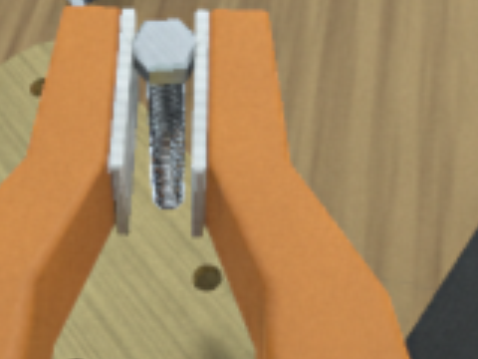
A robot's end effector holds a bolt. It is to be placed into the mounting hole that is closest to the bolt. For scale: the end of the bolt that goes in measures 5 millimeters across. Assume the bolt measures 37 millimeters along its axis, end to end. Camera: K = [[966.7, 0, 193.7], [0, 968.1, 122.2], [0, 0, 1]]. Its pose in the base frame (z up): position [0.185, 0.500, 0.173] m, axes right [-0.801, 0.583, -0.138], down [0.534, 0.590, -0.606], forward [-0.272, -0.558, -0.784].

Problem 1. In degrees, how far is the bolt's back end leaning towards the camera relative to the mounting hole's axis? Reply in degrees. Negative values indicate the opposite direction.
5
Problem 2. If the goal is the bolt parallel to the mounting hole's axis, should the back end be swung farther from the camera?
yes
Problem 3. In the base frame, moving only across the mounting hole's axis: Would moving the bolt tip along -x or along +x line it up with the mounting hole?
-x
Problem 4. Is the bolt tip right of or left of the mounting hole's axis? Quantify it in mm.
3 mm left
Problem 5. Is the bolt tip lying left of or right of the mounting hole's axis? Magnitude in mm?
3 mm left
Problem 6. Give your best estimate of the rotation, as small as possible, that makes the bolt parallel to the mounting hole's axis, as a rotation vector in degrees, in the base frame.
[7, 5, 0]
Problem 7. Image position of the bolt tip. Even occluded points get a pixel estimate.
[168, 197]
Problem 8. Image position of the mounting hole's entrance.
[207, 277]
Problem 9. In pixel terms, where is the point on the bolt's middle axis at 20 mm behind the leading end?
[166, 121]
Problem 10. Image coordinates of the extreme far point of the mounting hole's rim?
[203, 264]
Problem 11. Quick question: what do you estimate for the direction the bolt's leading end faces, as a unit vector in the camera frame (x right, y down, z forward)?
[-0.01, 0.57, 0.82]
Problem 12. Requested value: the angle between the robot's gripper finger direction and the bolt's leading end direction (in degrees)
90
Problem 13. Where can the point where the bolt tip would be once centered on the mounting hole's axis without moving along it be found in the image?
[185, 195]
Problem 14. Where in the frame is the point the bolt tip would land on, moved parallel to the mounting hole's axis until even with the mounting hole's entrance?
[192, 279]
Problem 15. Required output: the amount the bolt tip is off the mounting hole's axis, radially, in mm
3
